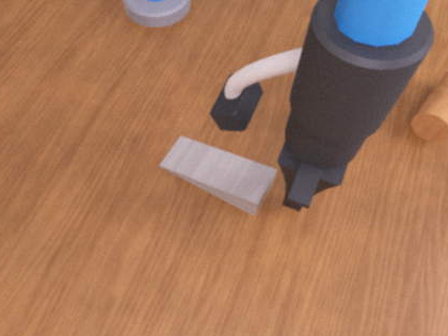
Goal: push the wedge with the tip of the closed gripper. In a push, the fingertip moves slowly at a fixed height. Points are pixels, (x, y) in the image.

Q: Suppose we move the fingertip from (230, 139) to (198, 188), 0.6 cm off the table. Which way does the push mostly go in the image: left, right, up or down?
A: down

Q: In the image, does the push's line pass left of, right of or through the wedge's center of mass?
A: Left of it

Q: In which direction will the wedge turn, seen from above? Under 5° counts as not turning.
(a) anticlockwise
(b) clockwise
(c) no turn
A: a
